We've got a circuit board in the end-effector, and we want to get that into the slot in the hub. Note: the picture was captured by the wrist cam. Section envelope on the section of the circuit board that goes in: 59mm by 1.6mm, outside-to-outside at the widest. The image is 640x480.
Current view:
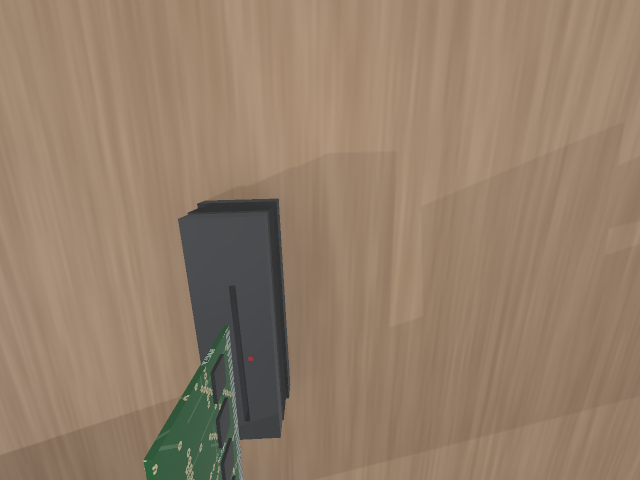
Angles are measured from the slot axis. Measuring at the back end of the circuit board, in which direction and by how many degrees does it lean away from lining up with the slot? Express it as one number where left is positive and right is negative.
+2°
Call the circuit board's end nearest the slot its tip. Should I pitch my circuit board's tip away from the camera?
No.
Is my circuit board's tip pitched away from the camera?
Yes.
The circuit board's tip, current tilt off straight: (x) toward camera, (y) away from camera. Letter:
y
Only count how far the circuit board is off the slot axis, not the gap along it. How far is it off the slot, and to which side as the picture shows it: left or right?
3.2 mm to the right
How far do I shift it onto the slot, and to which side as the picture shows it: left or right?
3.2 mm to the left
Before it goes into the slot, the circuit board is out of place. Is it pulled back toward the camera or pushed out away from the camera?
Pushed out
